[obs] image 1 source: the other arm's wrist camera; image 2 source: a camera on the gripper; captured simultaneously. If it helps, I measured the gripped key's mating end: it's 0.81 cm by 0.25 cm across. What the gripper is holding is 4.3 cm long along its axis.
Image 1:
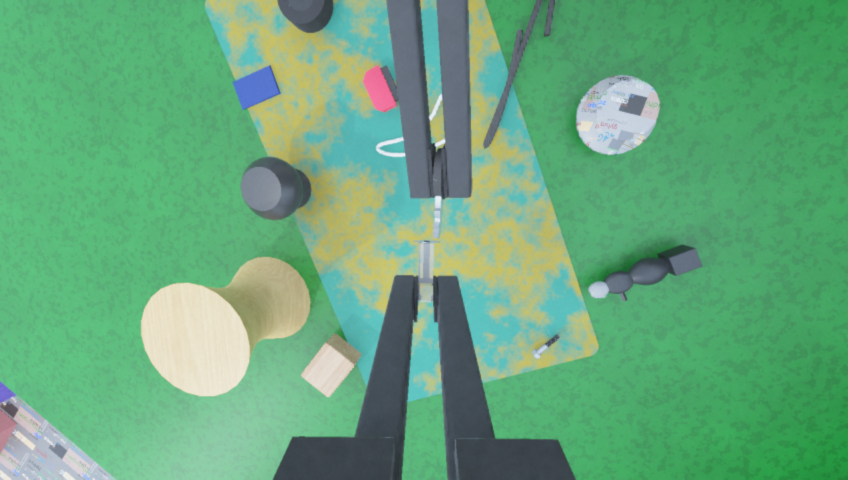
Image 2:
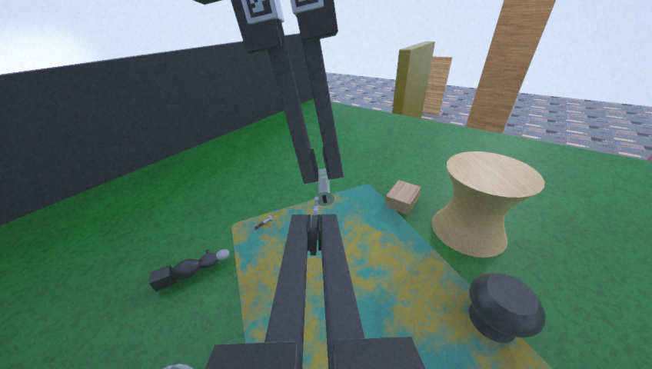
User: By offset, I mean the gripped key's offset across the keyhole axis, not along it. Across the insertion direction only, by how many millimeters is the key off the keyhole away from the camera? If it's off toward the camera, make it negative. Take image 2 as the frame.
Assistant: -5 mm
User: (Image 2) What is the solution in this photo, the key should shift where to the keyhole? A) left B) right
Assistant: B
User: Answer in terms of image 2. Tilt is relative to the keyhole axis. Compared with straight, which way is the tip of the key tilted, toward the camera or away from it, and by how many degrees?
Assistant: Toward the camera, 7°
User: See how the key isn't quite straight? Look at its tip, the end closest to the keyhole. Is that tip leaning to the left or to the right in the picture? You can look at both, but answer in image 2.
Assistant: Right
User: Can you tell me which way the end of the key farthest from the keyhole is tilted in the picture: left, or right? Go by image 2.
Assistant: Left
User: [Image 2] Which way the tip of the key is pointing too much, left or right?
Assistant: It points too much to the right.
